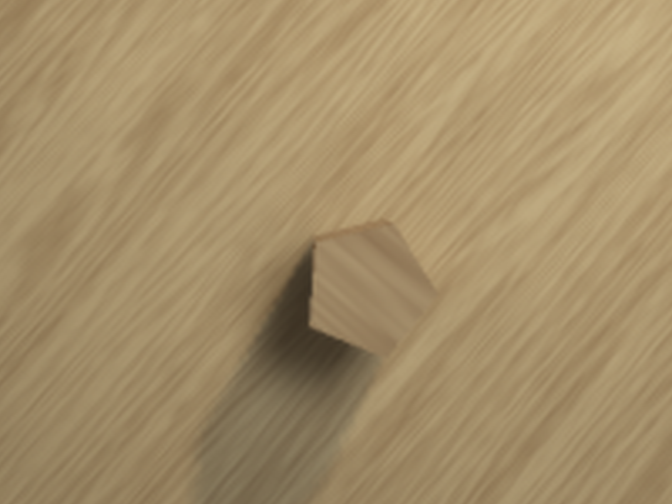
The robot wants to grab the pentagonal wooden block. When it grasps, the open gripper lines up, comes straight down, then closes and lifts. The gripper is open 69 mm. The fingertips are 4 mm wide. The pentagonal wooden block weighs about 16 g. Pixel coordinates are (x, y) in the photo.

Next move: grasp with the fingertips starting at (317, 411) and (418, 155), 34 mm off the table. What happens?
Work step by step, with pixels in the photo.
Way in: clear.
The fingers overlap it by 3 mm from their tips.
Width at the pads: 31 mm
Once gripped, the pads press on it head-on.
Weight: about 16 g
Center of mass: (364, 282), 1 mm horizontally from the middle of where it's gripped
The pads can hold that.
Answer: It's held firmly, and lifts cleanly.
